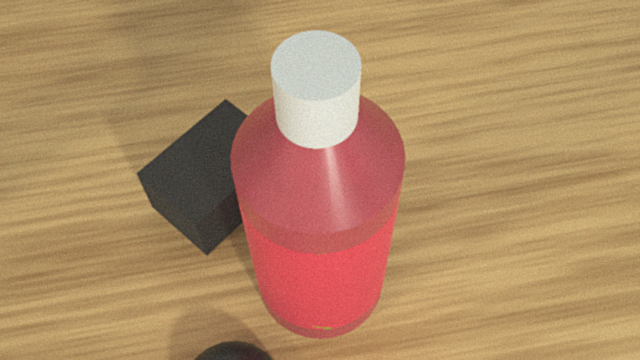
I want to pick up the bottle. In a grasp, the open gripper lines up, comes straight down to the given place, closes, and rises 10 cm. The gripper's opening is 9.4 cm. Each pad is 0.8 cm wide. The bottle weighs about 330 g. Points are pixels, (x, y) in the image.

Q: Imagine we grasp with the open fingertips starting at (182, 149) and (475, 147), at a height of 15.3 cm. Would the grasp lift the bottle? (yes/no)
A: no
